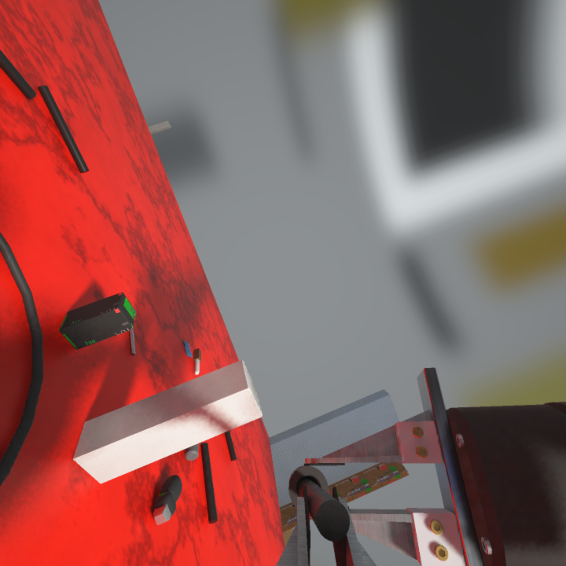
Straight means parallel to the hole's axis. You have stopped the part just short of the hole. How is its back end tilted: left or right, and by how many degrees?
Right, 2°
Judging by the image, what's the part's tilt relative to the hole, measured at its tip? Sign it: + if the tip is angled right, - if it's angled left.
-2°
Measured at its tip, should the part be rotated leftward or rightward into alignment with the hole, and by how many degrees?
Rightward, 2°
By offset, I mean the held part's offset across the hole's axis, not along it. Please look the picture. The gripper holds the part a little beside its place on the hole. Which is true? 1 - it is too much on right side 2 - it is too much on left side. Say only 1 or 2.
2
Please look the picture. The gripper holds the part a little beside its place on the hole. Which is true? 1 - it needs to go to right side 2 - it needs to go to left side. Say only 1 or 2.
1
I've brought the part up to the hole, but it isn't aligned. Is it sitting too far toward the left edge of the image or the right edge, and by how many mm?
The left edge, 0.7 mm
